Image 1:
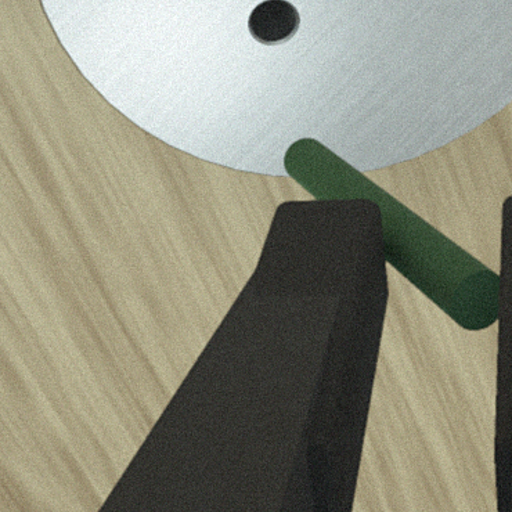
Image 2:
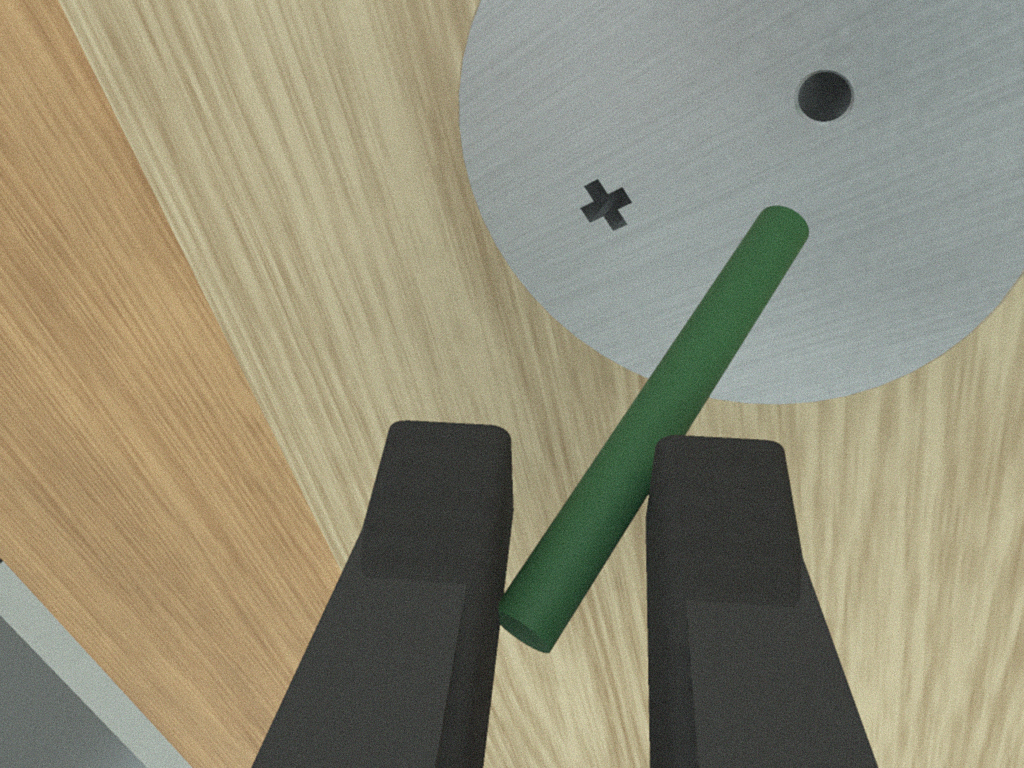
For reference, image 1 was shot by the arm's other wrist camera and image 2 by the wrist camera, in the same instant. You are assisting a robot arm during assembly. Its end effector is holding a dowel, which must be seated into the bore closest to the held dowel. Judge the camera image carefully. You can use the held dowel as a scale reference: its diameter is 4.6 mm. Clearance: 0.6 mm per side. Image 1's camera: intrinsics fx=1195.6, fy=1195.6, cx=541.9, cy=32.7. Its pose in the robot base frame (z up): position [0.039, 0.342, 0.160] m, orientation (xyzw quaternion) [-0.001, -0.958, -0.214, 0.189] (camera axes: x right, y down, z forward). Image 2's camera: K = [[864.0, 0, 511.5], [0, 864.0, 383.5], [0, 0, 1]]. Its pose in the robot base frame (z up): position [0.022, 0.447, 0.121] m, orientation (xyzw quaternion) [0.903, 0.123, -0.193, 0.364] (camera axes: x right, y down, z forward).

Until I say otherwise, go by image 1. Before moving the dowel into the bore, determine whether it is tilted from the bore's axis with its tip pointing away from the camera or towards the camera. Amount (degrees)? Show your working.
Tip at (305, 159)
30 mm back along its center line: (418, 251)
If it were straight, that would be at (377, 340)
The difference has a component of 55.6 px towards the camera
At about 9.48 px/mm, that's 55.6 / 9.48 = 5.9 mm
Its back end leans asin(5.9 / 30) = 11° that way, so its tip points away from the camera
=> Away, 11°
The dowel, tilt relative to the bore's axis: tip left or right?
Left
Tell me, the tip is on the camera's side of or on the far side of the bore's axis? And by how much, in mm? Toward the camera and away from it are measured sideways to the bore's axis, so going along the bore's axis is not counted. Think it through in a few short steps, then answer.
Image 1: tip at (305, 159), bore at (274, 22)
Image 2: tip at (783, 226), bore at (823, 98)
Let g be the gap along the axis, d the offset away from image 1's camera, and s the offset to the right in image 1
s ≈ -2.6 mm
In image 1 it looks 14.3 mm out along the axis: 0.44 g + 0.9 d + 0.02 s = 14.3
In image 2 it looks 10.5 mm out along the axis: 0.4 g - 0.82 d + 0.41 s = 10.5
Solving: g = 30.8 mm, d = 0.9 mm
=> Far side, 0.9 mm
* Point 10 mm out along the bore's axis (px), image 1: (288, 56)
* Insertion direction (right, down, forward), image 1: [-0.36, -0.41, 0.84]
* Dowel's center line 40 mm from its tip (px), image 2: (533, 612)
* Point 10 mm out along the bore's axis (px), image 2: (804, 136)
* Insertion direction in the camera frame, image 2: [0.44, -0.61, 0.66]
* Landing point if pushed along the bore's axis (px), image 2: (848, 89)
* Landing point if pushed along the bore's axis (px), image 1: (256, 36)
